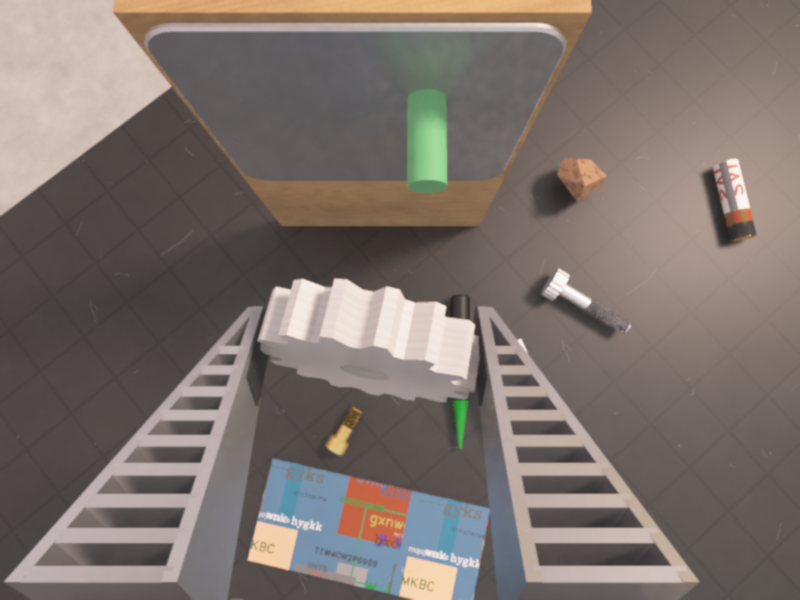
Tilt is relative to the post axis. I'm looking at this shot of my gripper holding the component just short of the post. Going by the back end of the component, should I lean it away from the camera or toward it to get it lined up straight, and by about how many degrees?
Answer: Away from the camera, 13°

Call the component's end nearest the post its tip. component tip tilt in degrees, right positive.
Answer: 11

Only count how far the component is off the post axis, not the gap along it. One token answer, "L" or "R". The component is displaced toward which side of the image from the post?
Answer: L

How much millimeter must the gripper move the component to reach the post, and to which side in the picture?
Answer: 15.6 mm to the right

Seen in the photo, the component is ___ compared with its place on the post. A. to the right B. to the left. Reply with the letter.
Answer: B

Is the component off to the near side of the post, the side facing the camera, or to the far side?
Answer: near

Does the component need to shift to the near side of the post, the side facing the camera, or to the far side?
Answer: far

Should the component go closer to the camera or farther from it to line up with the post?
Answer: Farther
